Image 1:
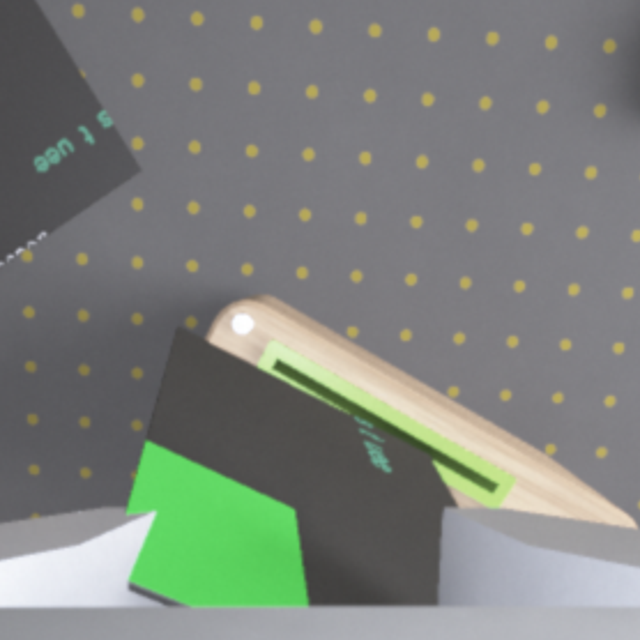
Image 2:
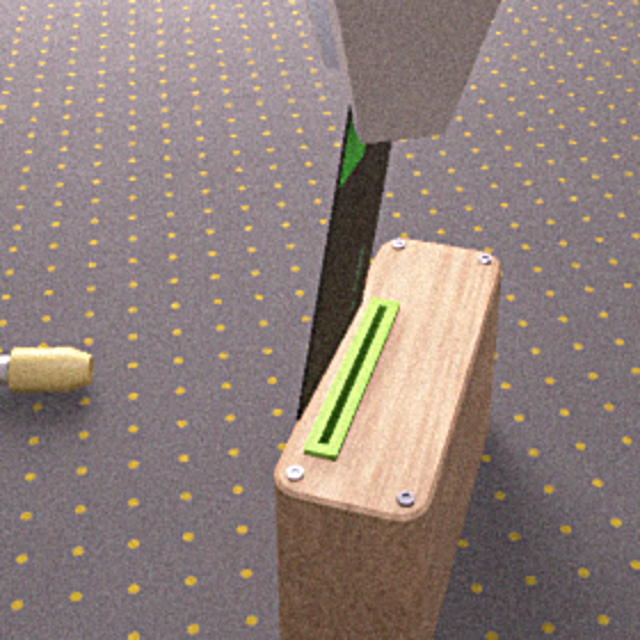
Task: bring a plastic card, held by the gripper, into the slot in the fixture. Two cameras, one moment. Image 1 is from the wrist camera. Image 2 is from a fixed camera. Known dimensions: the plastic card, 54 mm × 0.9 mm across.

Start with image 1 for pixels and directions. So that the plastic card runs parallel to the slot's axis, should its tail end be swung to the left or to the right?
left
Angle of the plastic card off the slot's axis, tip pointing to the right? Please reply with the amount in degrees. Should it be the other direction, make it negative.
-4.4
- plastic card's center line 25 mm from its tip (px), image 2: [348, 266]
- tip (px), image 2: [332, 357]
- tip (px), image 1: [308, 395]
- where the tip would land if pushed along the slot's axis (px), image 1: [308, 381]
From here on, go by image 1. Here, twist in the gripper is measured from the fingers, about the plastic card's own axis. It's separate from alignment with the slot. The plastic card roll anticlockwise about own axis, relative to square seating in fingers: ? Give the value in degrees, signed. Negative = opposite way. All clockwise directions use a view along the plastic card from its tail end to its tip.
-29.2
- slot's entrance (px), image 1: [387, 427]
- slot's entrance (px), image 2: [355, 369]
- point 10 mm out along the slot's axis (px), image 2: [355, 338]
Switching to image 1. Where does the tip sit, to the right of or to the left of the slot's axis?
left
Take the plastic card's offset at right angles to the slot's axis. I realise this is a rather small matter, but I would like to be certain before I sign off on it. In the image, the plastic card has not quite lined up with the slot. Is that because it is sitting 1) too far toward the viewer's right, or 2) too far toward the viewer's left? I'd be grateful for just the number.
2
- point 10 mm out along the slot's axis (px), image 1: [392, 436]
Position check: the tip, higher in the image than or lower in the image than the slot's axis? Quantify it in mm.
10 mm higher
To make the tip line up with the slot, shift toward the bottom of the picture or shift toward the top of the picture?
down
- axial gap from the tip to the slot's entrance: 20 mm
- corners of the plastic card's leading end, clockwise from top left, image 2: [357, 306], [361, 307], [301, 419], [297, 417]
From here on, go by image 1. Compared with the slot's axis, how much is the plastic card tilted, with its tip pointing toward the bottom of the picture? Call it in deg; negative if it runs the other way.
-9.9
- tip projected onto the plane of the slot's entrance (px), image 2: [332, 420]
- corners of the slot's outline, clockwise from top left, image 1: [277, 357], [499, 484], [493, 494], [270, 368]
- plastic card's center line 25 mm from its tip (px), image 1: [321, 444]
